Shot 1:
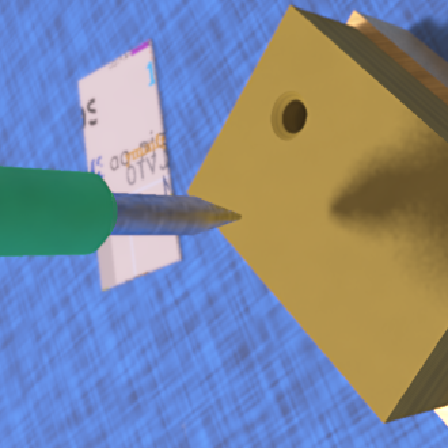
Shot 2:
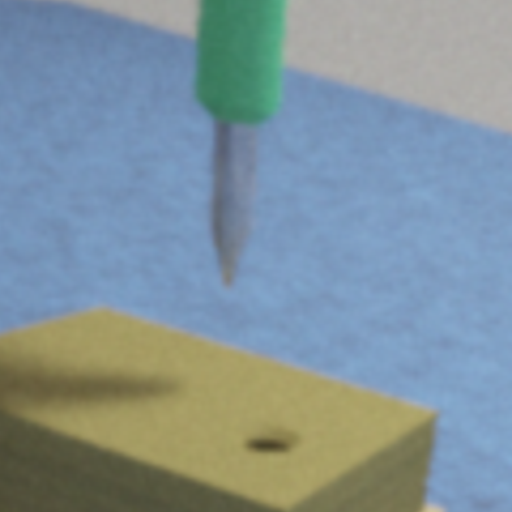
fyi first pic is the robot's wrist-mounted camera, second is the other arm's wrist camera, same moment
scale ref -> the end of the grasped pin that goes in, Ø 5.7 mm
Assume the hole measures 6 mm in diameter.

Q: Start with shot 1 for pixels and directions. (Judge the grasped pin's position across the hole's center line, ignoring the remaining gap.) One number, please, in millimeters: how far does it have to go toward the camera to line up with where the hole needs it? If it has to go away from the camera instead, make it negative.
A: -7.4 mm
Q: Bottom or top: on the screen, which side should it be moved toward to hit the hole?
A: top
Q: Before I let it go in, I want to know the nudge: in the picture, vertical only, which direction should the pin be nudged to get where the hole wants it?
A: Up
